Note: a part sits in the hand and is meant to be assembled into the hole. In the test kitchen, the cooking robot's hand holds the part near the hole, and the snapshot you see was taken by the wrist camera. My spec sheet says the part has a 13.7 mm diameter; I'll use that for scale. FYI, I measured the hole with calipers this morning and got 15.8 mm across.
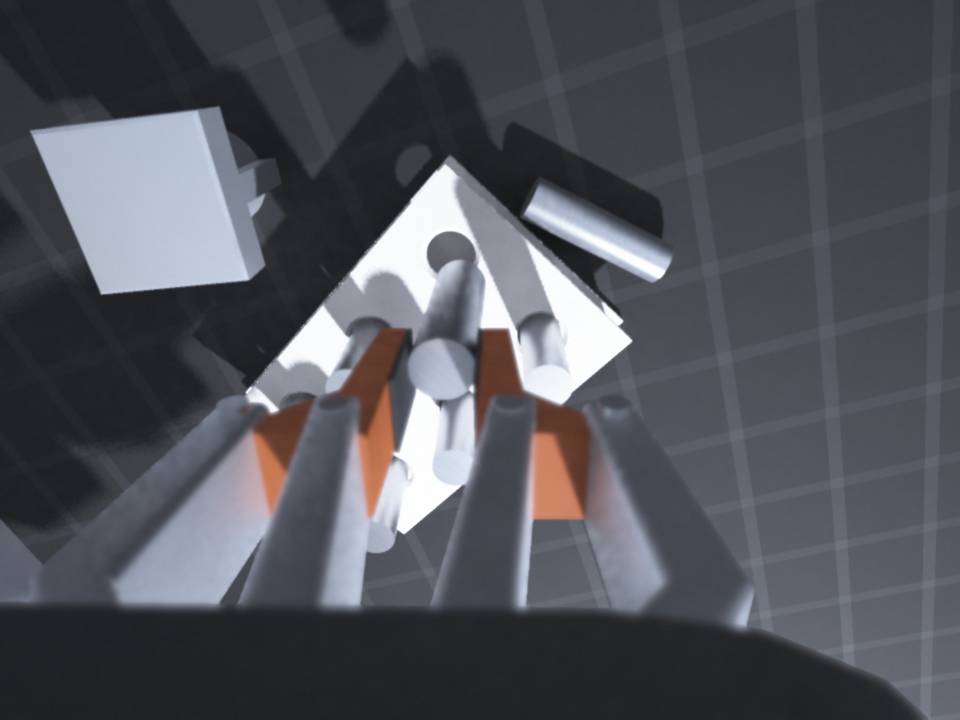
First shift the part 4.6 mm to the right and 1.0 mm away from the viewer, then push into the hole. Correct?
Not yet. That move goes the wrong way. Move the part 4.6 mm to the left and 1.0 mm away from the viewer. Then guide it straight in.
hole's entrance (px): [450, 256]
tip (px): [461, 284]
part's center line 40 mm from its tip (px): [446, 350]
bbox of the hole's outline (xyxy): [425, 231, 475, 280]
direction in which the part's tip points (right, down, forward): [0.05, -0.46, 0.88]
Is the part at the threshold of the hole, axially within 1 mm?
no
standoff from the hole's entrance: 24.7 mm
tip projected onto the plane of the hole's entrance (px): [465, 256]
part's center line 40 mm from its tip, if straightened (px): [450, 350]
